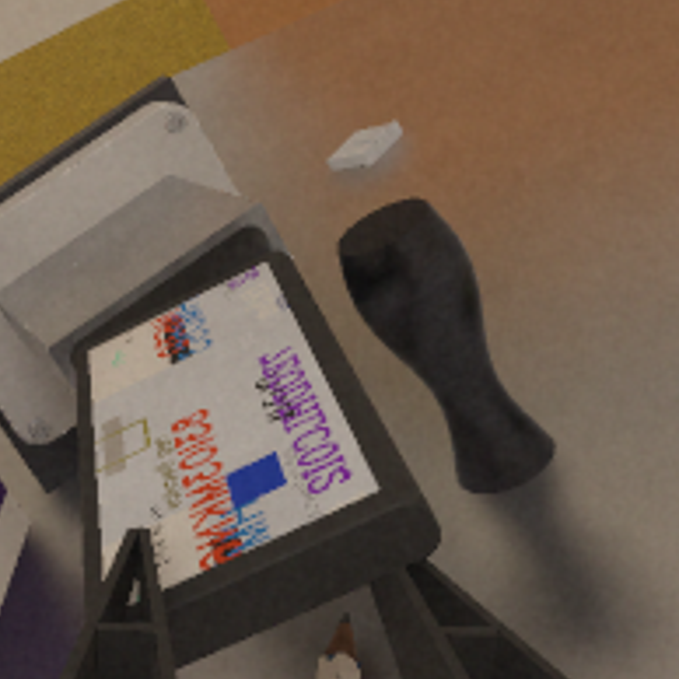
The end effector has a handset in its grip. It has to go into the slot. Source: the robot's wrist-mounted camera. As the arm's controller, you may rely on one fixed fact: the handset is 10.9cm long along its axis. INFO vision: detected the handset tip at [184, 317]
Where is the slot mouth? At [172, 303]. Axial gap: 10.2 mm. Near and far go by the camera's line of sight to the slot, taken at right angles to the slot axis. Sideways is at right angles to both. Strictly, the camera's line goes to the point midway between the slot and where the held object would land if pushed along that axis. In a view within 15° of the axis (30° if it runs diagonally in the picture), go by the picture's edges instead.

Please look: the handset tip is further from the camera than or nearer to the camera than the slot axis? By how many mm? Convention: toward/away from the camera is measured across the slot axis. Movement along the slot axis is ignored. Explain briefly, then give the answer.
Tip at [184, 317], slot at [172, 303]
Gap along the axis ≈ 10.2 mm
Pushed straight in, it lands at [168, 308]
Its miss has a component of 0.8 px nearer to the camera
Scale that way ≈ 4.29 px/mm
Offset = 0.8 / 4.29 = 0.2 mm
=> 0.2 mm nearer
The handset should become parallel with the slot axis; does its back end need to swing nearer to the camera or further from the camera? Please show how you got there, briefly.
Tip at [184, 317]
50 mm back along its center line: [211, 416]
If it were straight, that would be at [282, 377]
The difference has a component of 35.2 px nearer to the camera
At about 5.19 px/mm, that's 35.2 / 5.19 = 6.8 mm
Its back end leans asin(6.8 / 50) = 8° that way, so its tip points further from the camera
=> further
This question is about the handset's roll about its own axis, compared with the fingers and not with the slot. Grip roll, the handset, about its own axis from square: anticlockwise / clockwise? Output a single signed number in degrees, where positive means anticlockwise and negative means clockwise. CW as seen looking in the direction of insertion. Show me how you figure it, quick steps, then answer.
Across its tip, its midline runs from [81, 369] to [291, 263]
Square in the fingers, that would run from [67, 316] to [301, 319]
So it's rolled about 29° anticlockwise
=> +29
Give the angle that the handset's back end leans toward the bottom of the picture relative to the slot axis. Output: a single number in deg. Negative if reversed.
+14
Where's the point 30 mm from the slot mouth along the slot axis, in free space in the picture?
[223, 334]
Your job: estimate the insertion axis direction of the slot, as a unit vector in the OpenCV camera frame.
[-0.24, -0.25, 0.94]
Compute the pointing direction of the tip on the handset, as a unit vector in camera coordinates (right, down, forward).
[0.00, -0.39, 0.92]
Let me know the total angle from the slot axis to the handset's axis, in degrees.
16
